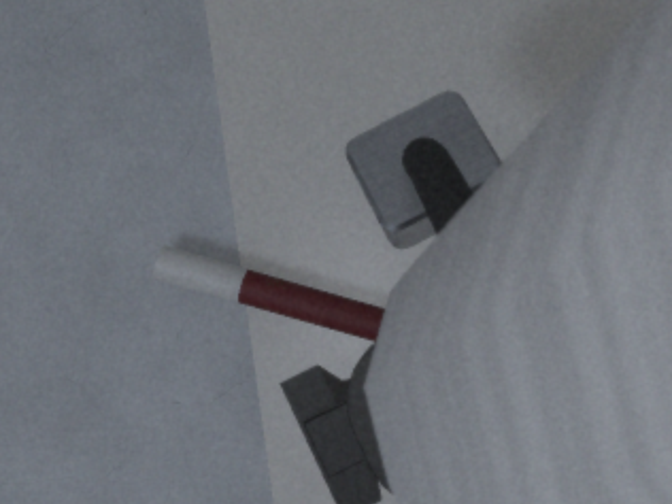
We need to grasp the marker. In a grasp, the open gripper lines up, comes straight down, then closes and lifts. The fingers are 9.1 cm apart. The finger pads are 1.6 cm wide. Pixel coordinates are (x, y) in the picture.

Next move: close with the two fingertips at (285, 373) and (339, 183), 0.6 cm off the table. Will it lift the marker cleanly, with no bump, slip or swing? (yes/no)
yes
